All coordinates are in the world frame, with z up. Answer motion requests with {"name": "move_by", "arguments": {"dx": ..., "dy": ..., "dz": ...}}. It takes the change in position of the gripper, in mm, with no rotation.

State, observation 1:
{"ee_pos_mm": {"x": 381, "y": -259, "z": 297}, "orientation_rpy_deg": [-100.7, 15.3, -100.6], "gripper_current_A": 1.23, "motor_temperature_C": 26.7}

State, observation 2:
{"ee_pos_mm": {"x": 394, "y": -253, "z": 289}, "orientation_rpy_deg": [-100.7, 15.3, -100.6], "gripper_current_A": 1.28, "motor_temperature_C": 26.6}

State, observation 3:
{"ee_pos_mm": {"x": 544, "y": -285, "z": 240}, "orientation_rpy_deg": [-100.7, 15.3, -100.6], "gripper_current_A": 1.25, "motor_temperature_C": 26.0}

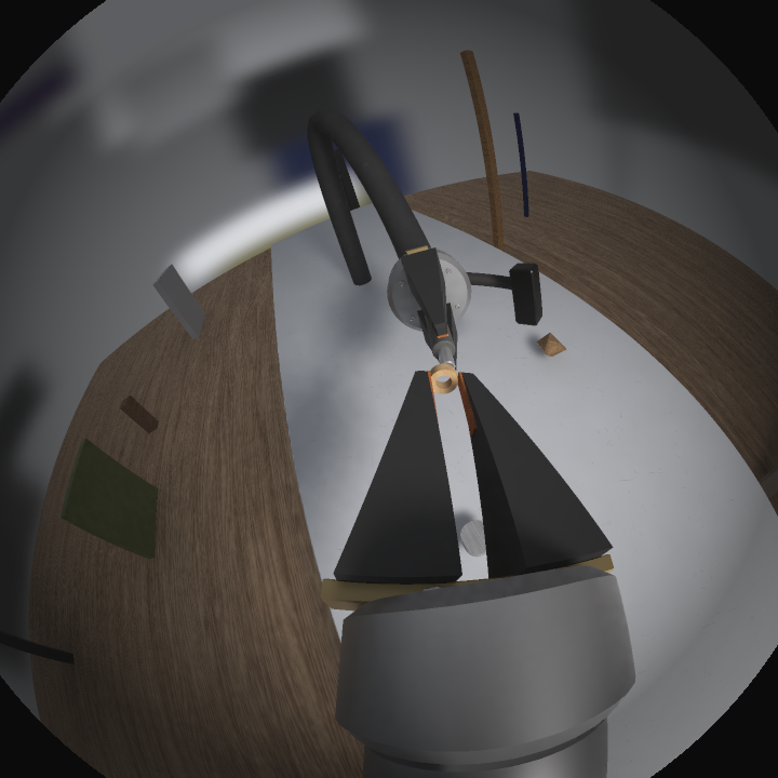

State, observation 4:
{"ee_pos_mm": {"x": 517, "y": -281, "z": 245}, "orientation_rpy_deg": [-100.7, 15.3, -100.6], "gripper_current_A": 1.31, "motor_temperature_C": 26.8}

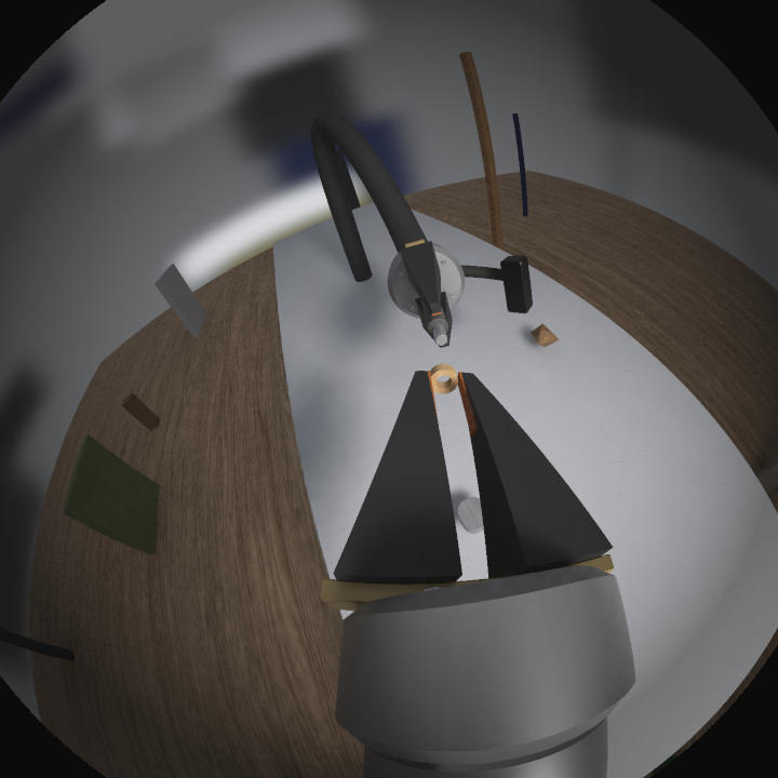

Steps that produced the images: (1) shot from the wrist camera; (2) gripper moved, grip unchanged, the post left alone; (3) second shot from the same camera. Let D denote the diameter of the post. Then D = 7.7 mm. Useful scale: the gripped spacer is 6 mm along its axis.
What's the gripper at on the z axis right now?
245
